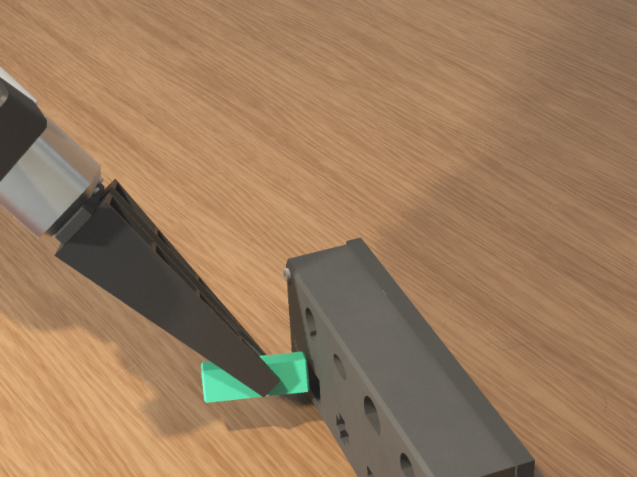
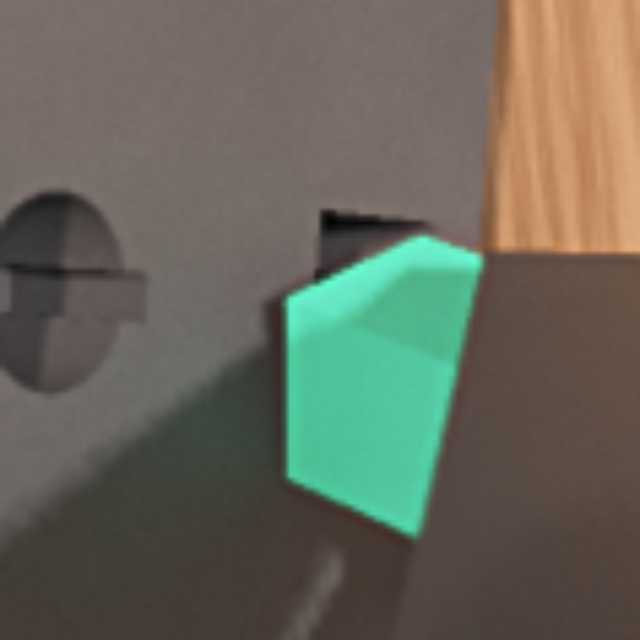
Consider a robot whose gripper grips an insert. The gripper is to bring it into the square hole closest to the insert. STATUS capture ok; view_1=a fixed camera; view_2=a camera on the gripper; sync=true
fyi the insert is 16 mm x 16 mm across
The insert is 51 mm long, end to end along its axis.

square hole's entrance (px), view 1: (314, 384)
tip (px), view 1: (306, 371)
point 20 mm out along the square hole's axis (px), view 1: (276, 394)
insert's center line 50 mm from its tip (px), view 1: (205, 382)
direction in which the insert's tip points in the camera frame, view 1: [0.99, -0.10, 0.09]
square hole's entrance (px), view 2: (373, 313)
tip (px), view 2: (346, 352)
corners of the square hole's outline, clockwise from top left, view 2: (320, 209), (437, 223), (423, 411), (305, 409)
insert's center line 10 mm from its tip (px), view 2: (441, 390)
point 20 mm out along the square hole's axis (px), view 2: (577, 328)
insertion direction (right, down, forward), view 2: [-0.77, -0.10, 0.64]
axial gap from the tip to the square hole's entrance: 2.4 mm
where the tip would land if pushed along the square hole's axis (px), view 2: (323, 350)
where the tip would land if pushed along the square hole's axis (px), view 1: (311, 370)

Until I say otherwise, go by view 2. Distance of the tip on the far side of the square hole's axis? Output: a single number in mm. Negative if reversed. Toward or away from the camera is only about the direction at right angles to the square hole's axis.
-6.4

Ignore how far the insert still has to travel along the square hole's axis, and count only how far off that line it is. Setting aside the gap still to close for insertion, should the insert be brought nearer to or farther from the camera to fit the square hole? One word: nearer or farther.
farther

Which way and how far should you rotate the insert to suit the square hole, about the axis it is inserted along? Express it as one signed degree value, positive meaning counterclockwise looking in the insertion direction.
-22°

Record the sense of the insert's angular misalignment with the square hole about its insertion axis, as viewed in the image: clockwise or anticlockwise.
anticlockwise

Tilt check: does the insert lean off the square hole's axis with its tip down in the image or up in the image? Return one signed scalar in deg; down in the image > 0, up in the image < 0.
-14

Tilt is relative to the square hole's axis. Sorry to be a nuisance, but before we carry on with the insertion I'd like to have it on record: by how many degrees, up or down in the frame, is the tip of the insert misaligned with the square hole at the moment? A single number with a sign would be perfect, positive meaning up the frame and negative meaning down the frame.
+14°

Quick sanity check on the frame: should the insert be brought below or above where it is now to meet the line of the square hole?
Above

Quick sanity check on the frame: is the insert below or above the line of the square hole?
Below

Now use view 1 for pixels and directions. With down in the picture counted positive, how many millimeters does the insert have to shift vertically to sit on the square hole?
7.0 mm
